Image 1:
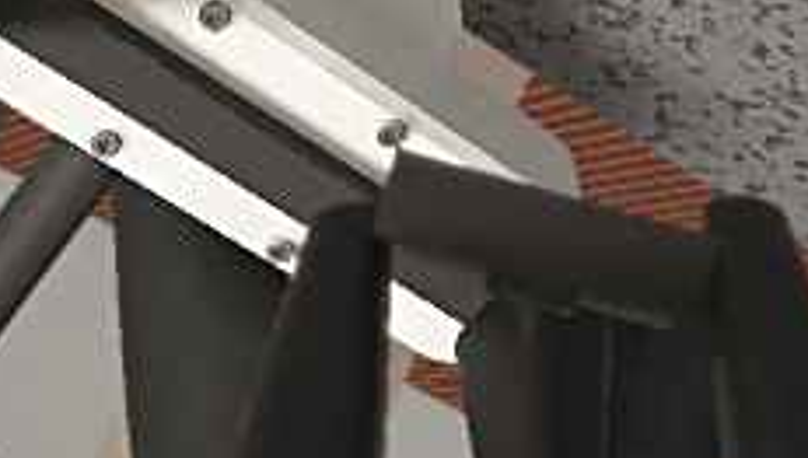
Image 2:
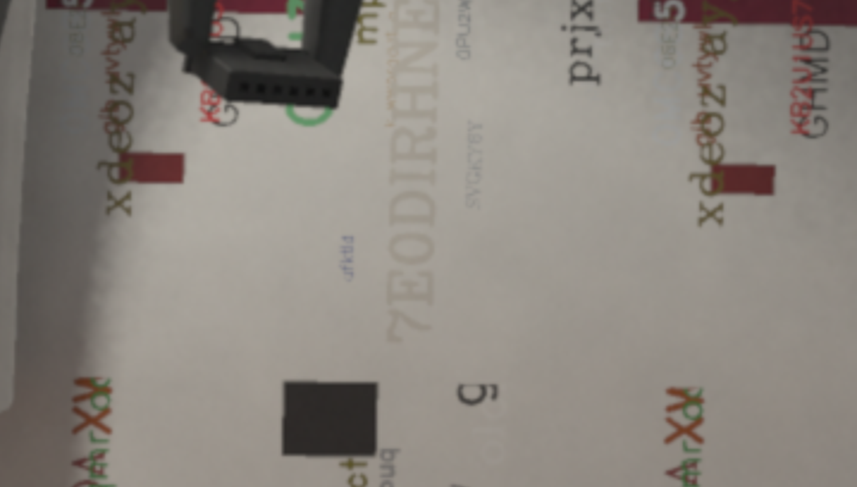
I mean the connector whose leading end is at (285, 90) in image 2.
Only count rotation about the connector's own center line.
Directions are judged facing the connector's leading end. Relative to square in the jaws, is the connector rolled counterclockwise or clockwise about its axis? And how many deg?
Counterclockwise, 16.9 degrees

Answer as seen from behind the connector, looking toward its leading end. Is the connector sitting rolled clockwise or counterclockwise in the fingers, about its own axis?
Clockwise

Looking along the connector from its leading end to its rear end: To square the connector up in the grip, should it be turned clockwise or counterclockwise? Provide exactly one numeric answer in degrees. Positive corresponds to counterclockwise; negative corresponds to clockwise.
-16.9

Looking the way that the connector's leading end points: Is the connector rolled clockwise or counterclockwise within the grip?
Clockwise
